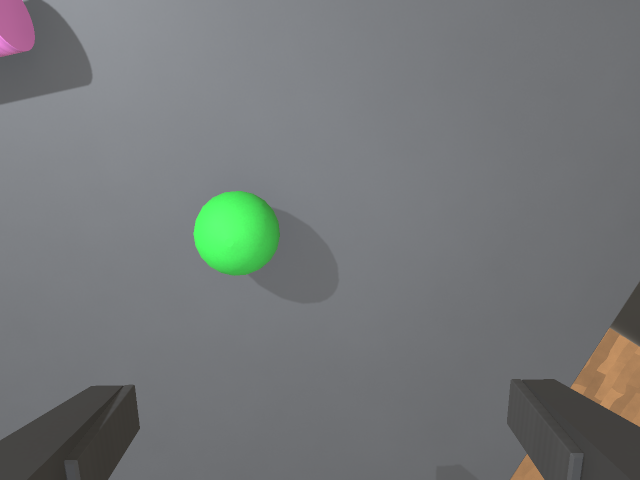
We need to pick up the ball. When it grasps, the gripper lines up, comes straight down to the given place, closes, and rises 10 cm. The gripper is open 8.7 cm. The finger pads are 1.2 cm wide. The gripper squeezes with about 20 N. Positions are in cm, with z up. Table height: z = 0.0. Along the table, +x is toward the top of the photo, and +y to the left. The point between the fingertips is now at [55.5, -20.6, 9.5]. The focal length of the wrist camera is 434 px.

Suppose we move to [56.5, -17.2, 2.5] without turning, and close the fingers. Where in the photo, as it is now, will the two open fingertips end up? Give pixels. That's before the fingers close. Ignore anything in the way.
[120, 277] and [346, 274]

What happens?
It slips out as the fingers close.

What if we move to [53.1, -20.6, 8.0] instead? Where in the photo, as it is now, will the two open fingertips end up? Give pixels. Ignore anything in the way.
[167, 454] and [477, 450]

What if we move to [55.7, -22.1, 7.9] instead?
[219, 366] and [542, 361]

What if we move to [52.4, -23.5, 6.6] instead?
[277, 441] and [552, 437]

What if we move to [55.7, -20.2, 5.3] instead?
[178, 327] and [443, 323]
